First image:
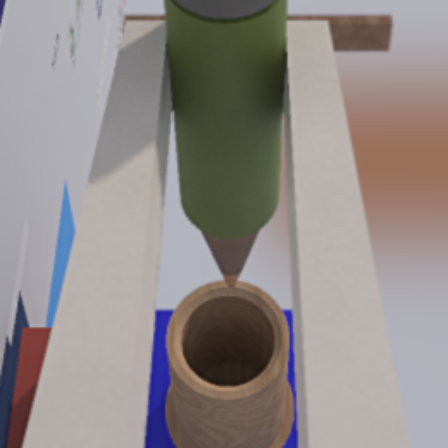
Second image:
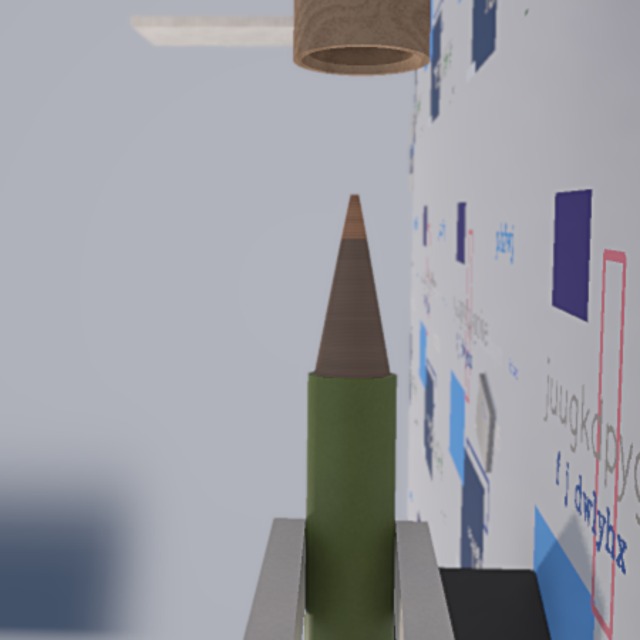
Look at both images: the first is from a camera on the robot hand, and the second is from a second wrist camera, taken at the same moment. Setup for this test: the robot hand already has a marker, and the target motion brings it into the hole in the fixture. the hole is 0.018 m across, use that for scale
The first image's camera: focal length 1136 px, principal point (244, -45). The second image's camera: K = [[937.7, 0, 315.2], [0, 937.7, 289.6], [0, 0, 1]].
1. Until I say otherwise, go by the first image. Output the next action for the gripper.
It's lined up and straight, so slide it straight in.
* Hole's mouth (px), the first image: (227, 337)
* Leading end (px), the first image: (231, 283)
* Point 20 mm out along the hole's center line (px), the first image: (226, 290)
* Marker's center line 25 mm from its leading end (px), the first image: (230, 212)
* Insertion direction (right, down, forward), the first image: [0.00, 0.67, 0.74]
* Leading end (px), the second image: (354, 194)
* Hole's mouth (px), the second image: (361, 61)
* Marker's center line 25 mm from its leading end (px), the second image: (352, 339)
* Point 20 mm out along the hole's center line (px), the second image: (359, 177)
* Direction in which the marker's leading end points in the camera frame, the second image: [0.01, -1.00, -0.02]
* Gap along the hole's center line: 2.29 cm
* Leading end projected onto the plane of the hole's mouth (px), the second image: (356, 61)
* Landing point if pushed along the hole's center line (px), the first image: (232, 338)

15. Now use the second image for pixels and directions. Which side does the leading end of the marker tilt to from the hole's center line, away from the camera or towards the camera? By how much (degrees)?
0 deg
